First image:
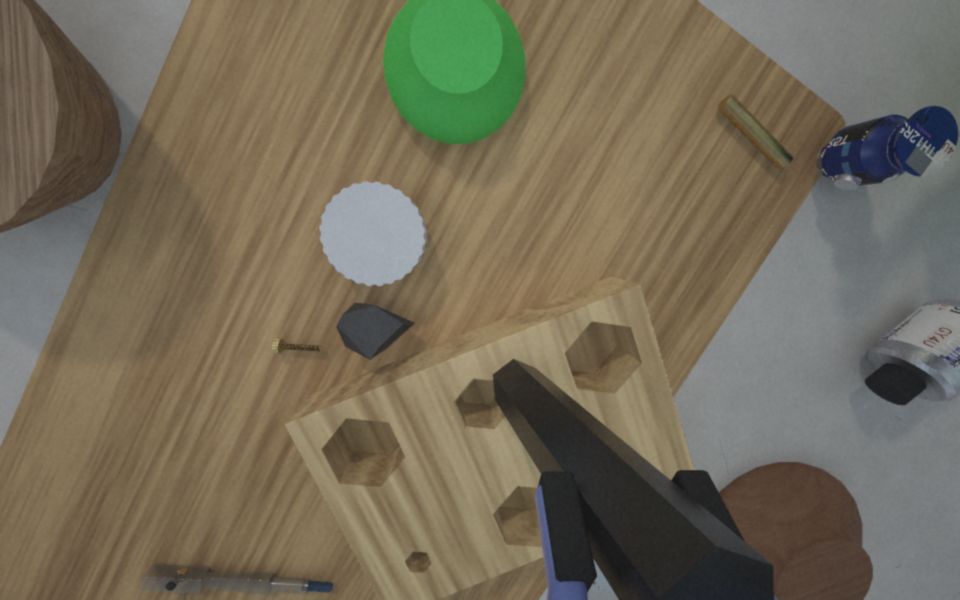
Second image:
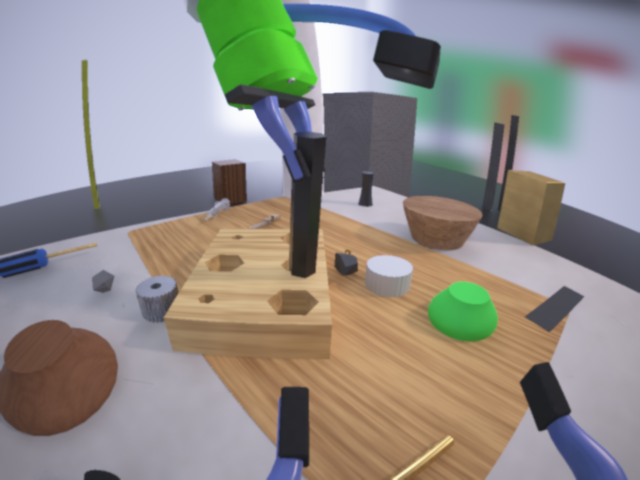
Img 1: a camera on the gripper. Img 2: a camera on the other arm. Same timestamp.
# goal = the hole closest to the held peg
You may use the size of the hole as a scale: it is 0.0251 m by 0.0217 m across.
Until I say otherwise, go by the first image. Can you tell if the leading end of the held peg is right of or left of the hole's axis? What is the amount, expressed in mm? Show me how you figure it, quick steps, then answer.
Tip at (515, 383), hole at (484, 405)
Gap along the axis ≈ 2.8 mm
Pushed straight in, it lands at (514, 381)
Its miss has a component of 35.9 px right
Scale that way ≈ 2.35 px/mm
Offset = 35.9 / 2.35 = 15.3 mm
Answer: 15.3 mm right
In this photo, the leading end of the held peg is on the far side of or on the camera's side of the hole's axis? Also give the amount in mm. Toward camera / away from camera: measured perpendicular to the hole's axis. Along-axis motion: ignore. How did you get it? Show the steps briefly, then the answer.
The first image: tip at (515, 383), hole at (484, 405)
The second image: tip at (302, 270), hole at (295, 264)
Let g be the gap along the axis, d the offset away from the first image's camera, and s the offset to the right in the first image
s ≈ 15.3 mm
In the first image it looks -5.8 mm out along the axis: 0.45 g + 0.89 d - 0.09 s = -5.8
In the second image it looks -4.7 mm out along the axis: 0.89 g + 0.05 d - 0.45 s = -4.7
Solving: g = 2.8 mm, d = -6.4 mm
Answer: 6.4 mm to the camera's side
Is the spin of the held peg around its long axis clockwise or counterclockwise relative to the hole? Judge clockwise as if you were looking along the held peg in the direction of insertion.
clockwise
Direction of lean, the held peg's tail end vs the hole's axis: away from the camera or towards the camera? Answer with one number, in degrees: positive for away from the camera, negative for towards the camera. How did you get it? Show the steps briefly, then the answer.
Tip at (515, 383)
50 mm back along its center line: (564, 439)
If it were straight, that would be at (547, 454)
The difference has a component of 7.3 px towards the camera
At about 3.15 px/mm, that's 7.3 / 3.15 = 2.3 mm
Its tail end leans asin(2.3 / 50) = 3° that way, so its tip points away from the camera
Answer: -3
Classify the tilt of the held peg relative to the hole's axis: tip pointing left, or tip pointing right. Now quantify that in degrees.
7° left
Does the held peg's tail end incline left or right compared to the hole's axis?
right
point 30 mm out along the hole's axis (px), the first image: (493, 445)
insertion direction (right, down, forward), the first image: [-0.09, -0.18, 0.98]
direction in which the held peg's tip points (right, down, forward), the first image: [-0.18, -0.10, 0.98]
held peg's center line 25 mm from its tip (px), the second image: (303, 242)
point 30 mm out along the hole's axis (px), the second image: (295, 229)
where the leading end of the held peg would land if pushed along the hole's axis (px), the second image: (302, 273)
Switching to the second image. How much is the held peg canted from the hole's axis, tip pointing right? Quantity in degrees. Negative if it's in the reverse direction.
-2
